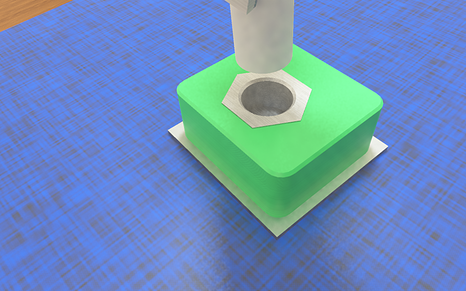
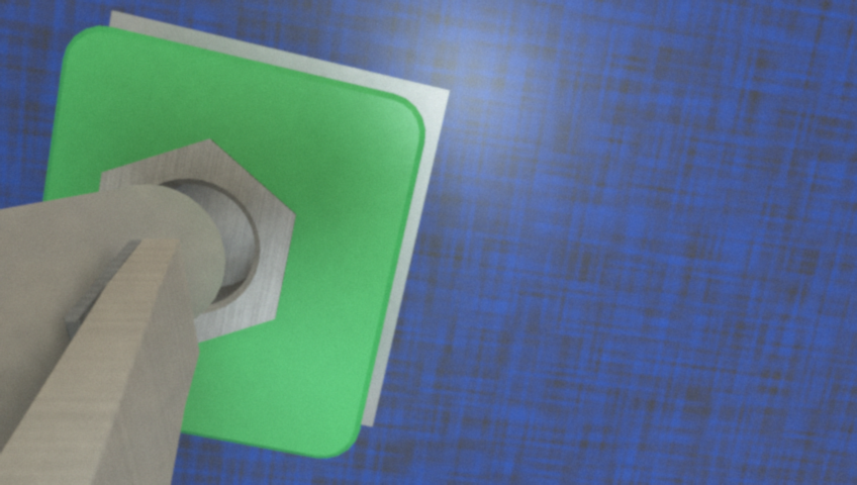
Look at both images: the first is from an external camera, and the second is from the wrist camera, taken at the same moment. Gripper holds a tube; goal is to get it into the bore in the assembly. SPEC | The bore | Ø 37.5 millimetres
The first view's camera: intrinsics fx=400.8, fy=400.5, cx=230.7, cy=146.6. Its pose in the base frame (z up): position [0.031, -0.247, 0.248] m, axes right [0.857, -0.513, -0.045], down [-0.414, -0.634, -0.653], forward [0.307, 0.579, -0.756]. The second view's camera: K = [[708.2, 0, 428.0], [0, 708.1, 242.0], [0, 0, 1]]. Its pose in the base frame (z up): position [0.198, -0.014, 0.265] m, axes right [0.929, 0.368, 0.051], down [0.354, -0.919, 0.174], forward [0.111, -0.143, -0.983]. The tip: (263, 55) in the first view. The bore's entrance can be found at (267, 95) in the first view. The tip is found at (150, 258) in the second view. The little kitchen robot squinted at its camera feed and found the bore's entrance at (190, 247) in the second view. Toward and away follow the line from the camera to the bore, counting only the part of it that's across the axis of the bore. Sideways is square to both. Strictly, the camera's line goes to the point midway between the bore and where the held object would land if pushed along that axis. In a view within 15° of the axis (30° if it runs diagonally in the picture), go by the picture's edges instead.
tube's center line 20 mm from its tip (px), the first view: (262, 28)
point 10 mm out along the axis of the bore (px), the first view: (267, 85)
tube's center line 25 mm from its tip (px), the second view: (106, 279)
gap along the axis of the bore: 34.0 mm
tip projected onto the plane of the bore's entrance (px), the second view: (189, 236)
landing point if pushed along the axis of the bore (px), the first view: (263, 94)
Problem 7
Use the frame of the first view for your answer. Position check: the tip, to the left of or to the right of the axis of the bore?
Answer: left
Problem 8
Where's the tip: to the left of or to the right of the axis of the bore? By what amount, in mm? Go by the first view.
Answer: 2.9 mm left
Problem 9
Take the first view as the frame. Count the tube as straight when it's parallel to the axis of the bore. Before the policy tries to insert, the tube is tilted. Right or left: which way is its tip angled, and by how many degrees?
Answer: Right, 3 degrees
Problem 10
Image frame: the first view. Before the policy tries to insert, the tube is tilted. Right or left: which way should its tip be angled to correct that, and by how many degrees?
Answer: Left, 3 degrees
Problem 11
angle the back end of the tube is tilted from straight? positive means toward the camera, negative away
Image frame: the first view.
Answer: +2°
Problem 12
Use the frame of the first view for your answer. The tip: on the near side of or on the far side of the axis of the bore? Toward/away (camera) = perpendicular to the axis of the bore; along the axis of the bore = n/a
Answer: far side
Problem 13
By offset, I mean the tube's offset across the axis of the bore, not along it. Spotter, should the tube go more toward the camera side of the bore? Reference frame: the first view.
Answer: Yes
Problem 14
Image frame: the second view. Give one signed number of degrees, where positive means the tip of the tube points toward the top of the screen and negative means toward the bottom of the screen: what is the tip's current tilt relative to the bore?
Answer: -3
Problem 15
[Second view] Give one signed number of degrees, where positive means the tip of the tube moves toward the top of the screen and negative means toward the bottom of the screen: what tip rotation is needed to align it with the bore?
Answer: 3
